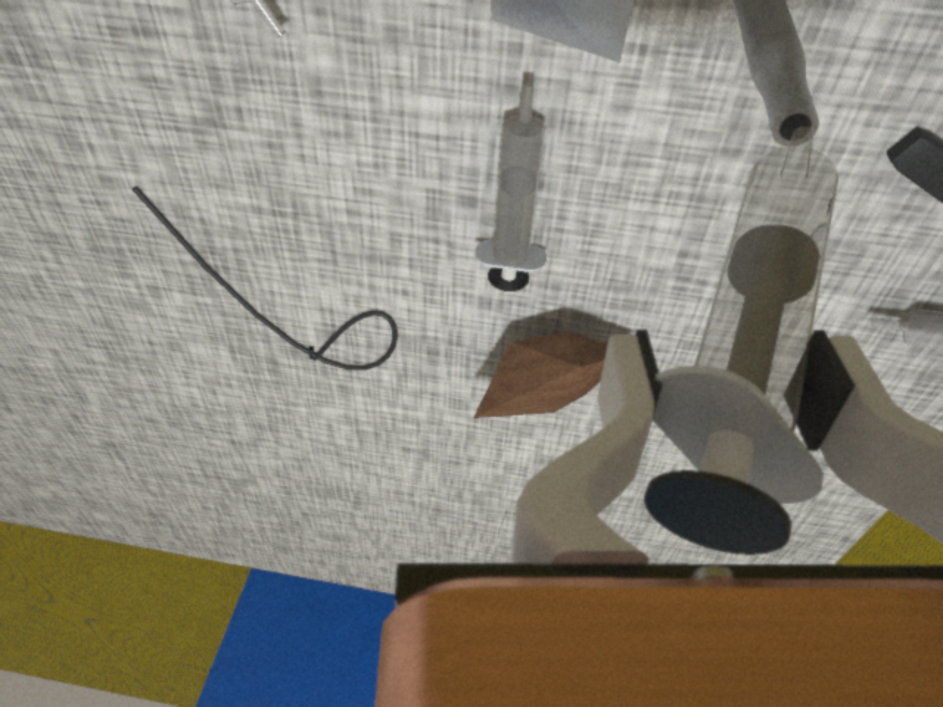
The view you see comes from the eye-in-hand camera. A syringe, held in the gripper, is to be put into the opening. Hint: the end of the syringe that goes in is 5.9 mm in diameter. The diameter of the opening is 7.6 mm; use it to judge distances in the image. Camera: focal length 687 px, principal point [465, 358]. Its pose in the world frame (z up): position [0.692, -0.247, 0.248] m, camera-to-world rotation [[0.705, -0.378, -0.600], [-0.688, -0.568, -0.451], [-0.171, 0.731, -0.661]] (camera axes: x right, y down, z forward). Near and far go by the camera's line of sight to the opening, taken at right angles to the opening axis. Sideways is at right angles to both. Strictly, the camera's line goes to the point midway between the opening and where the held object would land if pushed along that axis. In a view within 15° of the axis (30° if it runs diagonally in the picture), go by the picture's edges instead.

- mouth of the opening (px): [795, 127]
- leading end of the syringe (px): [803, 134]
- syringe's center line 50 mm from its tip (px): [771, 270]
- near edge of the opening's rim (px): [791, 114]
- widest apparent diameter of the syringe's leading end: 21 px
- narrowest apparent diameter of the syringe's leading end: 16 px
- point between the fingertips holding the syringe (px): [717, 362]
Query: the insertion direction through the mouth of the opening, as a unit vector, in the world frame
[0.00, 0.00, -1.00]
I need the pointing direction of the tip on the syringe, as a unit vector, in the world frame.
[0.24, -0.09, -0.97]
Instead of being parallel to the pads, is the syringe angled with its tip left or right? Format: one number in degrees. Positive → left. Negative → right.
-23
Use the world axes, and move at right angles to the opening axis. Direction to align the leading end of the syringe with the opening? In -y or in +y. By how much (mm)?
0 mm
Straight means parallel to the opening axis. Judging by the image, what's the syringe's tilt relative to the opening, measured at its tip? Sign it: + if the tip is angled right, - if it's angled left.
15°
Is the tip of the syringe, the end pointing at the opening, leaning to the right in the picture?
Yes
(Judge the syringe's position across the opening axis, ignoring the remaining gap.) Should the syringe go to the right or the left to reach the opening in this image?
The left
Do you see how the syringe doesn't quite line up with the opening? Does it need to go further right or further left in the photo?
It needs to go further left.
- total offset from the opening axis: 1 mm
